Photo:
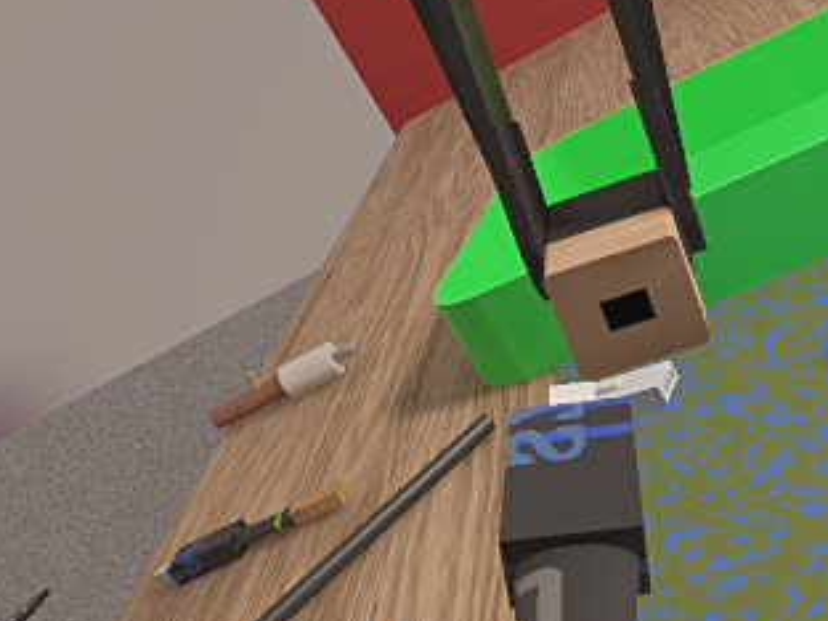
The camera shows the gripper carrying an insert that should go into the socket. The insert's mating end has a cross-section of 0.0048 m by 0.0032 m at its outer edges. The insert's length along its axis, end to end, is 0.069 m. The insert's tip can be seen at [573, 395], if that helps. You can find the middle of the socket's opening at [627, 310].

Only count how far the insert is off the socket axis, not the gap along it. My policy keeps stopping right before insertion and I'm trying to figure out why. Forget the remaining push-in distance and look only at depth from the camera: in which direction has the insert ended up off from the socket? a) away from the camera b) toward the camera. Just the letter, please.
a

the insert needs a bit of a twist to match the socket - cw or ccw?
ccw

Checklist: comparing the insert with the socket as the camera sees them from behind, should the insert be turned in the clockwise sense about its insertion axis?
No

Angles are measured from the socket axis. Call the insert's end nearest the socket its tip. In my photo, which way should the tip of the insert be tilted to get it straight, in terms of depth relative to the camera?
Toward the camera

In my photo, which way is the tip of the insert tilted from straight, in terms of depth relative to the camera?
Away from the camera

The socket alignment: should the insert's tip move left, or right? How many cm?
right, 0.66 cm
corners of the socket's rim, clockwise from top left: [600, 303], [644, 289], [654, 317], [611, 330]
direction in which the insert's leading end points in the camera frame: [-0.01, -0.38, 0.93]
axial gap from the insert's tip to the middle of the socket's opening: 1.56 cm
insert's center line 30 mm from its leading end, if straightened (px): [575, 567]
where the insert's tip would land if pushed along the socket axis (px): [573, 331]
